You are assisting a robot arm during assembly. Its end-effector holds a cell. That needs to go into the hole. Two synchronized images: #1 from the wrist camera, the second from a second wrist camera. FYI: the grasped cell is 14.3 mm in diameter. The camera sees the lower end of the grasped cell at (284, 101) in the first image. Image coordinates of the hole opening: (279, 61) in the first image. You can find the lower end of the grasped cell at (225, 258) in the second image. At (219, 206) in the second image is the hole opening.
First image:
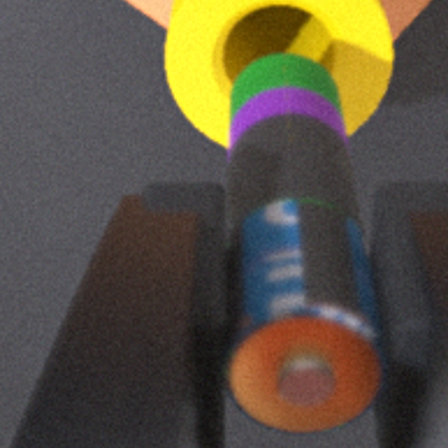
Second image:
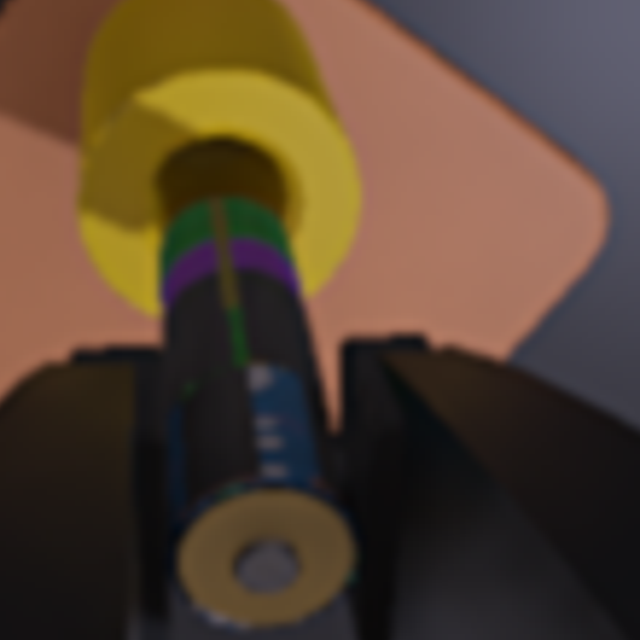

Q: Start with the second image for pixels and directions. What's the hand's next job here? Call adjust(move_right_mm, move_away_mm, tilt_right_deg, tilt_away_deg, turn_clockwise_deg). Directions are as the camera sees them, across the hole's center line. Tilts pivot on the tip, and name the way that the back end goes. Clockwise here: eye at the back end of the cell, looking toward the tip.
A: adjust(0.3, -0.3, 0, 0, 0)
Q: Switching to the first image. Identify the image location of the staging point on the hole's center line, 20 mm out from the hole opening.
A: (284, 132)
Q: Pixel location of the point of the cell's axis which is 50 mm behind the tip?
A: (305, 376)
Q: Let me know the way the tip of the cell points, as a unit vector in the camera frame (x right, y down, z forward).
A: [0.00, -0.43, 0.90]
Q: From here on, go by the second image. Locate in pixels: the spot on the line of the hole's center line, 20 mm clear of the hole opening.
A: (232, 290)
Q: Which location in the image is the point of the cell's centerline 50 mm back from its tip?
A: (266, 560)
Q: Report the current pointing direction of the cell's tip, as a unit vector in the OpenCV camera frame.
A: [0.07, -0.40, 0.91]
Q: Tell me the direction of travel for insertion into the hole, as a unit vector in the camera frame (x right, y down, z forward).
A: [0.07, -0.40, 0.91]
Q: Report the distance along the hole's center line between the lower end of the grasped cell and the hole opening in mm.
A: 12 mm
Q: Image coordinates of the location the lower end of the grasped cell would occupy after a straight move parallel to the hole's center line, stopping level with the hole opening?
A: (217, 208)
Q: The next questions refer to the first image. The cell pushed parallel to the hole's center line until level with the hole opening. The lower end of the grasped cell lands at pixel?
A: (281, 59)
